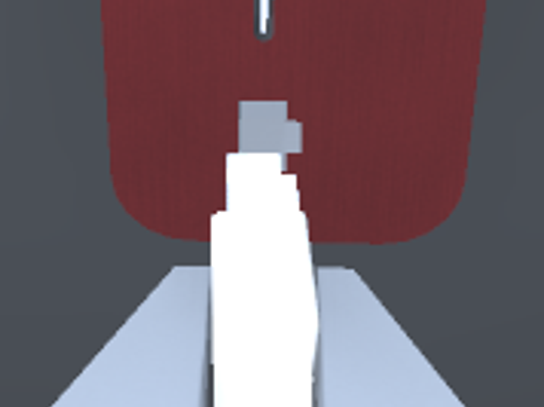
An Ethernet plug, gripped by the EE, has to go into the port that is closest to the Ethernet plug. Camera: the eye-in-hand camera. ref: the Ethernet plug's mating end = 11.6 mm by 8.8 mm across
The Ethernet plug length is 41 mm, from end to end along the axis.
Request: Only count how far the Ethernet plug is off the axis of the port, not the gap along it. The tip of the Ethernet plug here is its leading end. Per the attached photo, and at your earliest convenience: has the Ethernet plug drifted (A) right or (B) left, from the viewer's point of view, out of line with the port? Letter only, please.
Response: B
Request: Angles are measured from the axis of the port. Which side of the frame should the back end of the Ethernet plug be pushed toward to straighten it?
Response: Left
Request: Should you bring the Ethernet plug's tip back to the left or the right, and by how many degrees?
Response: The right, 4°
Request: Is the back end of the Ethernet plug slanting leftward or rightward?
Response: It slants rightward.
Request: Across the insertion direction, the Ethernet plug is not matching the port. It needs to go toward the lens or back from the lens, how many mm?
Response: Back from the lens, 4.1 mm.
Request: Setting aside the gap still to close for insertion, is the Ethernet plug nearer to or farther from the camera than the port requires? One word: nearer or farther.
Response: nearer
